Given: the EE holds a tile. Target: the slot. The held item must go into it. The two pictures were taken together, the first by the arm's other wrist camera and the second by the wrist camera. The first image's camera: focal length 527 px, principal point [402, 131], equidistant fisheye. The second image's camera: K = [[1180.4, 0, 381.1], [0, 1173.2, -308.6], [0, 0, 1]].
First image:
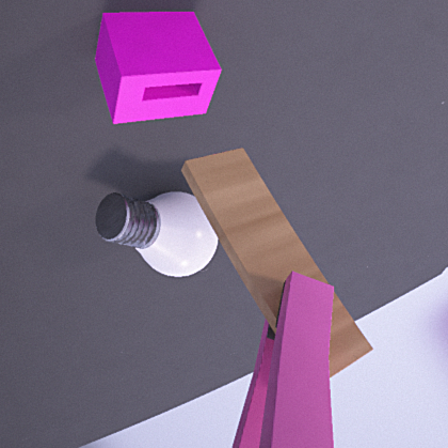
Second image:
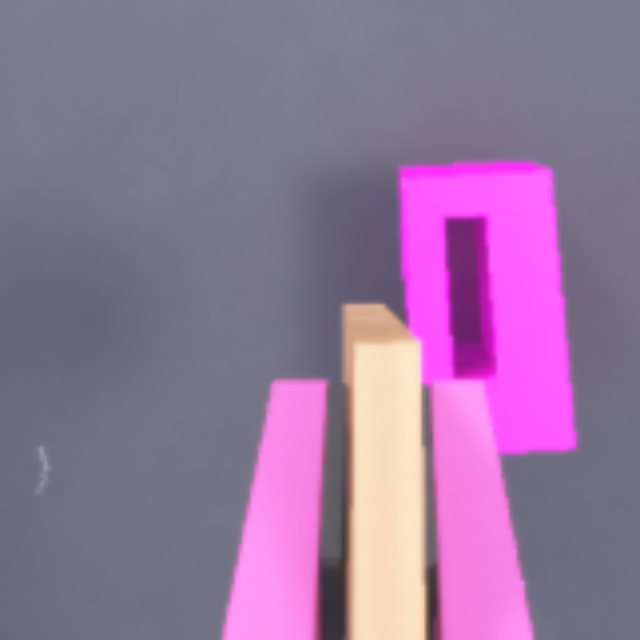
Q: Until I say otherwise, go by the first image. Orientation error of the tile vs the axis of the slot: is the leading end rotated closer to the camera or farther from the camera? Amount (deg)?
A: 5° closer

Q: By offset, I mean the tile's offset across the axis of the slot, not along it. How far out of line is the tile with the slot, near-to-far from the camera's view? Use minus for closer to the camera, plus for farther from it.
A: -16.7 mm

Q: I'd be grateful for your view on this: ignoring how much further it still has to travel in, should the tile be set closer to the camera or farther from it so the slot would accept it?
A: farther

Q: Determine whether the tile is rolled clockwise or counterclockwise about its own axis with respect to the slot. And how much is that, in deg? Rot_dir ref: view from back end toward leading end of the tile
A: 3° clockwise

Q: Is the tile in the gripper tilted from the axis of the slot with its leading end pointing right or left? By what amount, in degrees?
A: 4° left

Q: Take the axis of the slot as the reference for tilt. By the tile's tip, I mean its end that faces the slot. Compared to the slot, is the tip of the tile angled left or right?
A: Left.

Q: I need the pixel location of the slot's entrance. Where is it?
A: [172, 92]

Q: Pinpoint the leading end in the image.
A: [212, 158]

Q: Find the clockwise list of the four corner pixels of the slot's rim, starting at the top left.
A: [145, 87], [202, 83], [198, 96], [142, 101]

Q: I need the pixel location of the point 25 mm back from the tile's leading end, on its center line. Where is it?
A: [251, 226]

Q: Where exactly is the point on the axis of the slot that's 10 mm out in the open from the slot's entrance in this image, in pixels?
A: [180, 111]

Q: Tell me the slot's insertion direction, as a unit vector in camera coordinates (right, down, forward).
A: [-0.53, -0.75, 0.40]

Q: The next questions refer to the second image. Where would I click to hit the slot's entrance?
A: [469, 296]

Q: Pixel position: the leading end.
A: [363, 400]

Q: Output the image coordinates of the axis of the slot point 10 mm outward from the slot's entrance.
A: [474, 306]

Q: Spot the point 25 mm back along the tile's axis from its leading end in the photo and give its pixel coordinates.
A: [368, 427]

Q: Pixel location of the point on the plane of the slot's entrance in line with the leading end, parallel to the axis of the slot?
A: [367, 336]

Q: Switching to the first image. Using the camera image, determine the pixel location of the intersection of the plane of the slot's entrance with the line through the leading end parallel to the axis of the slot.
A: [170, 59]
